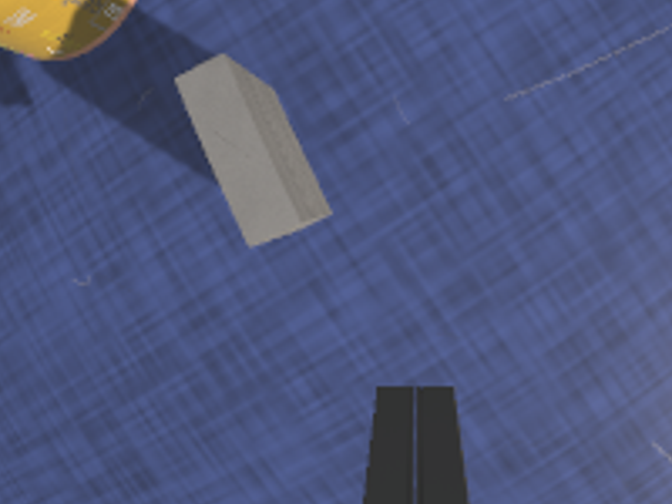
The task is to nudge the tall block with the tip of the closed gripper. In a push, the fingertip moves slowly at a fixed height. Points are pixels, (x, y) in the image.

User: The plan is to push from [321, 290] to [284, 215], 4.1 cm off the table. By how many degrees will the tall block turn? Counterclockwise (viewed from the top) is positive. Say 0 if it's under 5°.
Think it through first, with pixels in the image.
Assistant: In the image, it goes mostly up.
The center of mass is at [262, 155]. Projected to the push's height, it's at [253, 153].
The push's line passes through the center of mass.
Pushing up, through the center of mass, slides it with almost no turn.
Answer: 0
